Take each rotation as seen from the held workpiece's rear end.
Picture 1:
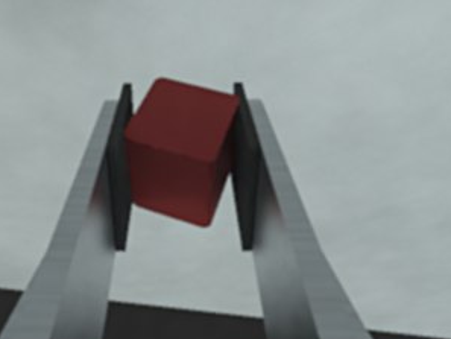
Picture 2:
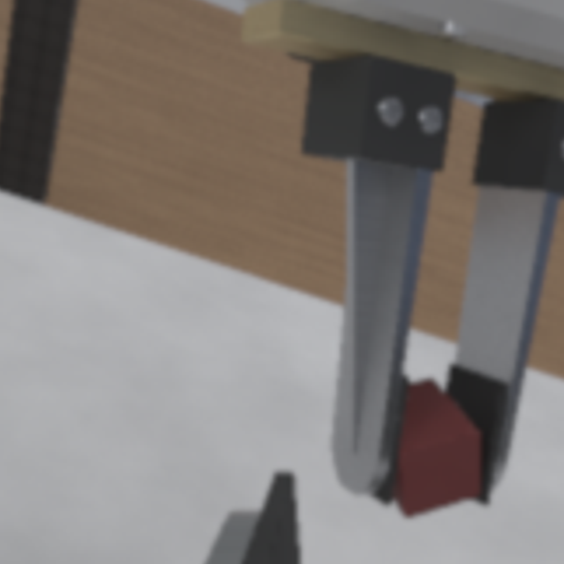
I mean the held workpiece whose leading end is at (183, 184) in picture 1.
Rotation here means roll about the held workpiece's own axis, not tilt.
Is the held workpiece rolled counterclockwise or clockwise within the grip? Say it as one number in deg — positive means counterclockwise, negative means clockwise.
-20
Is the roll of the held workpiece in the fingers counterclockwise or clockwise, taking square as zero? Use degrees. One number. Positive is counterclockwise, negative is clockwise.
-20
